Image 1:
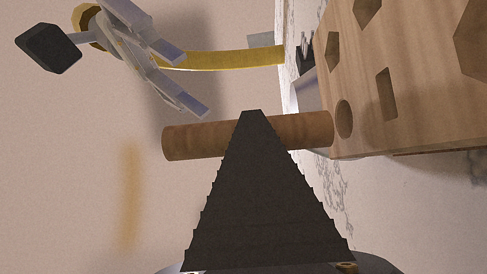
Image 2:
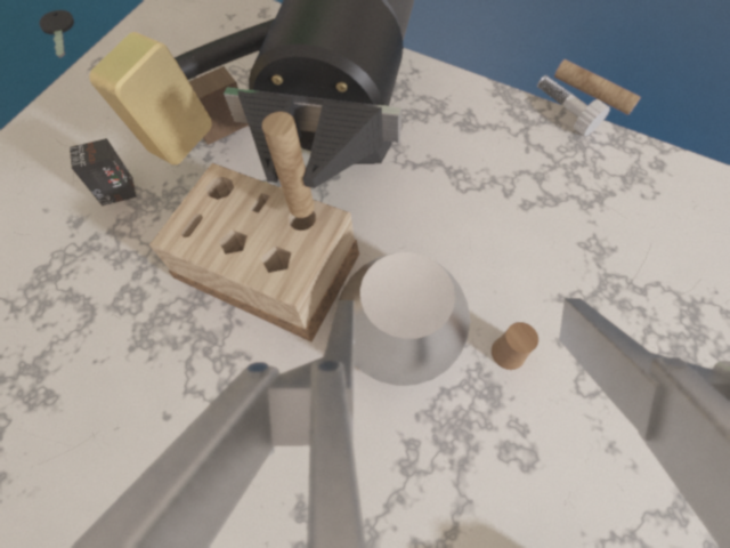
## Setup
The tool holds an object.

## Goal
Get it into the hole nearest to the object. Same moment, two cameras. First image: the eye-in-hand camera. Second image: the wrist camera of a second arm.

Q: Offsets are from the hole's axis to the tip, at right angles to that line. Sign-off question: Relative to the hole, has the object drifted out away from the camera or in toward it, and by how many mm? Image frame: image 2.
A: Out away from the camera, 3 mm
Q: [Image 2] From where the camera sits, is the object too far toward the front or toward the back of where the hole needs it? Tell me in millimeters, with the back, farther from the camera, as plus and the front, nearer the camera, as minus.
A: +3 mm
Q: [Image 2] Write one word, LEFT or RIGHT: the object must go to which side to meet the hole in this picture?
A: LEFT
